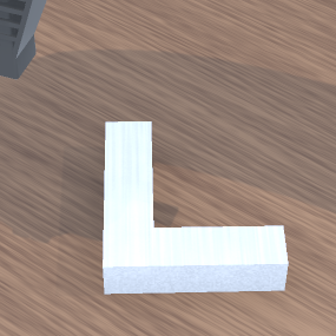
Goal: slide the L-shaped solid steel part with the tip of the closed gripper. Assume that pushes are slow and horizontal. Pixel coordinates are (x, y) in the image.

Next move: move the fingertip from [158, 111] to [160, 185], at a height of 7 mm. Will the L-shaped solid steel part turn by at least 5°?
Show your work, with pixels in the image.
In the image, it goes mostly down.
The center of mass is at [163, 224].
The push's line passes through the center of mass.
Pushing down, through the center of mass, slides it with almost no turn.
Answer: No.
